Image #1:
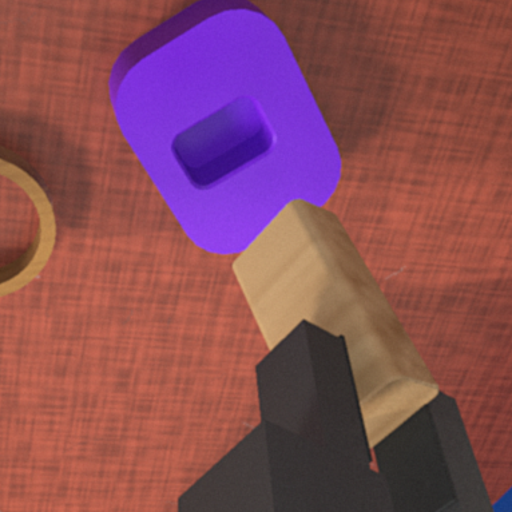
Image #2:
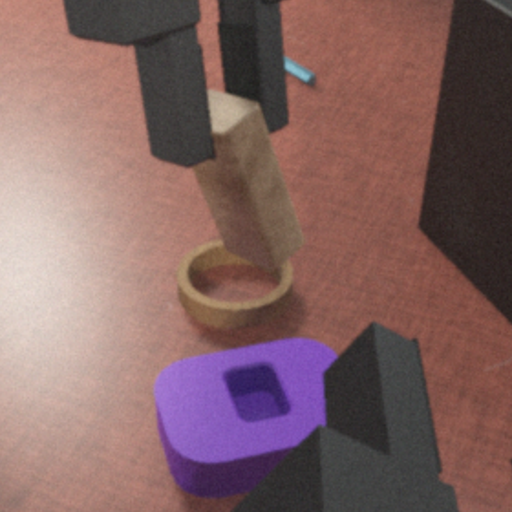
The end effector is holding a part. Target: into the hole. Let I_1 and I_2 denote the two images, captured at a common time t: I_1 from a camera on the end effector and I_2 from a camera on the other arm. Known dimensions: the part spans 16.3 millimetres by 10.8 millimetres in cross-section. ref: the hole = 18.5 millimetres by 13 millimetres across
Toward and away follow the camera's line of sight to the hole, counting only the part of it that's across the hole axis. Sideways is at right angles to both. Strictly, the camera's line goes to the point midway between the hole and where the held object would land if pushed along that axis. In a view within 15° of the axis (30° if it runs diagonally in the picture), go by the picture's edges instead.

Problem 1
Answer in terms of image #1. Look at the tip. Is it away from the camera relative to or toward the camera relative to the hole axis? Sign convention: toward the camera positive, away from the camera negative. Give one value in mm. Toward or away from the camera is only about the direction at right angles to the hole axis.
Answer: 0.9
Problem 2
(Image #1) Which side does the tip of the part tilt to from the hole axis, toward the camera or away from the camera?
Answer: toward
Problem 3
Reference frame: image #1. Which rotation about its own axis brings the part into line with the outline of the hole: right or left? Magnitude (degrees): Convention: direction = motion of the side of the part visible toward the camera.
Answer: right, 28°
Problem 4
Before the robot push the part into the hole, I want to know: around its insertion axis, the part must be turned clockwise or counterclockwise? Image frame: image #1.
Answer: Clockwise
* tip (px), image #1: x=283, y=241
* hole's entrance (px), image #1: x=224, y=144
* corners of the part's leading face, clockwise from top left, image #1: x=293, y=194, x=340, y=214, x=274, y=283, x=227, y=266
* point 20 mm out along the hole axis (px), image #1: x=247, y=184
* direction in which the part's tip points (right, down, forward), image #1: [-0.26, -0.73, 0.63]
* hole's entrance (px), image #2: x=257, y=390
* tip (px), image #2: x=265, y=246
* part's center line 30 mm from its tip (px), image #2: x=221, y=130
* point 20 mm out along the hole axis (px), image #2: x=258, y=329
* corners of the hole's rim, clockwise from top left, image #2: x=221, y=371, x=271, y=361, x=294, y=411, x=242, y=422
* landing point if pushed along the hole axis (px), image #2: x=261, y=391
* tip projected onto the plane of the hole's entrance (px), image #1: x=224, y=139
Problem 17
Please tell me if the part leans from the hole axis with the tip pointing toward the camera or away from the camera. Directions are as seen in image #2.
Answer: away
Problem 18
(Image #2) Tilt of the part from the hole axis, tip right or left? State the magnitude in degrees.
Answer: right, 17°
